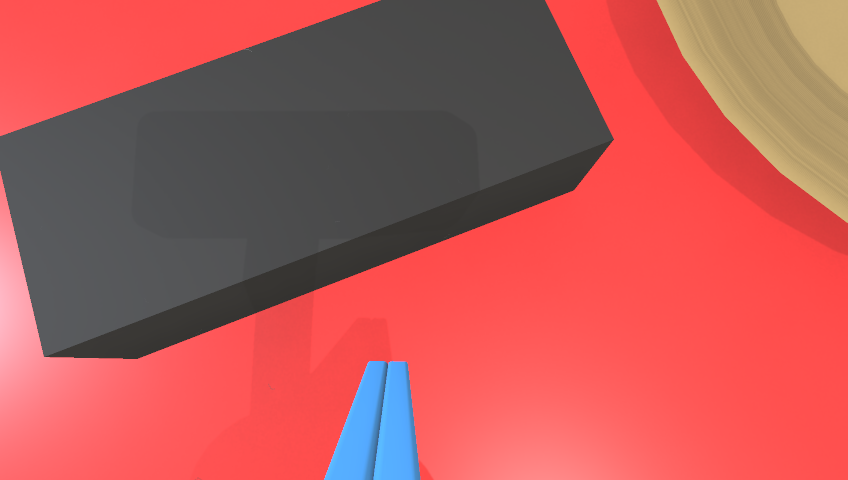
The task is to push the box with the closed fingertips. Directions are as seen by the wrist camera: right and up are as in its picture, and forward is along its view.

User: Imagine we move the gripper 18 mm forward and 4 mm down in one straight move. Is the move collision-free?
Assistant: Yes.

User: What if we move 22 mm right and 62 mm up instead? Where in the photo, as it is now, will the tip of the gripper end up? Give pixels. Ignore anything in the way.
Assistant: (490, 91)

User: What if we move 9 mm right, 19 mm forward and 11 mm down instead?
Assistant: (429, 406)

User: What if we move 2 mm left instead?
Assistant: (381, 380)

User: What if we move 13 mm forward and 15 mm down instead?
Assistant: (394, 432)

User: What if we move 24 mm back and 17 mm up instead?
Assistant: (381, 313)
